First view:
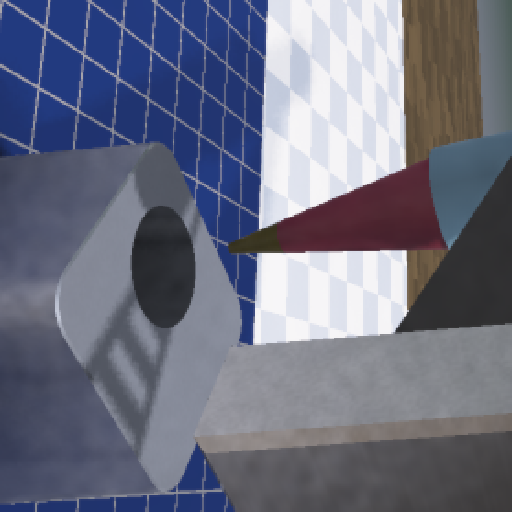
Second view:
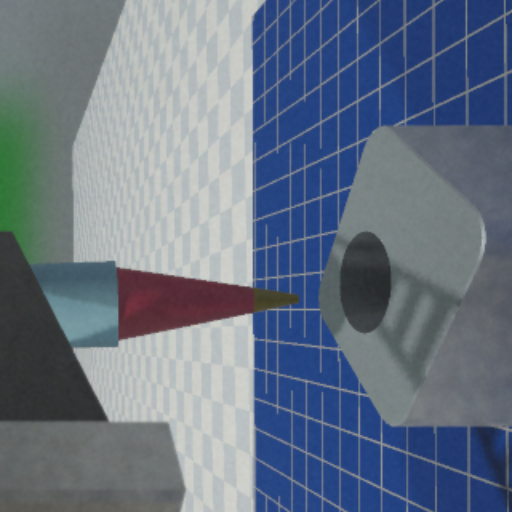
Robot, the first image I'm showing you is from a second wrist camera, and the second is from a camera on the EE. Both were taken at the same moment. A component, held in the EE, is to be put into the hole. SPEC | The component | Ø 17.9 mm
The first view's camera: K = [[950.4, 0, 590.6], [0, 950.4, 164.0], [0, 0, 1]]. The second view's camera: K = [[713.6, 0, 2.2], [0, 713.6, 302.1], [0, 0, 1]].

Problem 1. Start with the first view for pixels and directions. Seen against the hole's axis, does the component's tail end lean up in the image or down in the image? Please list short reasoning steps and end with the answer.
Leading end at (230, 248)
30 mm back along its center line: (409, 209)
If it were straight, that would be at (412, 232)
The difference has a component of 22.8 px up in the image
At about 6.25 px/mm, that's 22.8 / 6.25 = 3.6 mm
Its tail end leans asin(3.6 / 30) = 7° that way, so its leading end points down in the image
So: Up
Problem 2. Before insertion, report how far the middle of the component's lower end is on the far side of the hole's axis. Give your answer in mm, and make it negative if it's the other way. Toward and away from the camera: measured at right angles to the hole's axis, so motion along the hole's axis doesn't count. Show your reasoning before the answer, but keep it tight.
The first view: leading end at (230, 248), hole at (165, 266)
The second view: leading end at (297, 298), hole at (363, 282)
Let g be the gap along the axis, d the offset away from the first view's camera, and s the offset downward in the first view
s ≈ -2.0 mm
In the first view it looks 9.8 mm out along the axis: 0.88 g + 0.47 d = 9.8
In the second view it looks 3.3 mm across the axis (down is positive): -0.96 d - 0.28 s = 3.3
Solving: g = 12.7 mm, d = -2.9 mm
So: -2.9
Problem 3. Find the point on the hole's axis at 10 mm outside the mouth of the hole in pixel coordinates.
(223, 261)
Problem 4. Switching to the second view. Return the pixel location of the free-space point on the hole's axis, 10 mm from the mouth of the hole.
(313, 282)
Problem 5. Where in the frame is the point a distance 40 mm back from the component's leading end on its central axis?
(97, 304)
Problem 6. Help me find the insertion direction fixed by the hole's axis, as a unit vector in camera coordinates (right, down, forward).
[1.00, 0.00, 0.00]
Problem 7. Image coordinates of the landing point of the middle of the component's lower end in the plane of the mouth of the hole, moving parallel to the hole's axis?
(360, 298)
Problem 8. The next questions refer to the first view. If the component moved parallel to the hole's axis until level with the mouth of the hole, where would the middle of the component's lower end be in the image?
(155, 255)
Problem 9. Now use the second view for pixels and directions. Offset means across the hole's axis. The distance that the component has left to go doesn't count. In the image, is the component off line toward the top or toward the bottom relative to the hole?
Toward the bottom
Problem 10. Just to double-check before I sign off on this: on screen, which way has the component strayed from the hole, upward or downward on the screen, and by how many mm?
Downward, 3.3 mm
